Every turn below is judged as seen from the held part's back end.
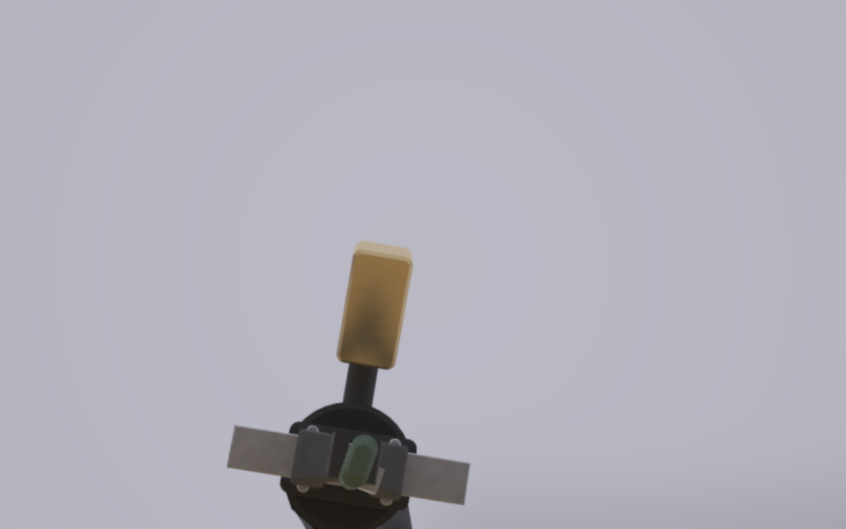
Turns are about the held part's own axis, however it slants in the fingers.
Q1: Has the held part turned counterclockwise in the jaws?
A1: Yes
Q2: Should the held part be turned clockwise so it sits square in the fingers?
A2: Yes
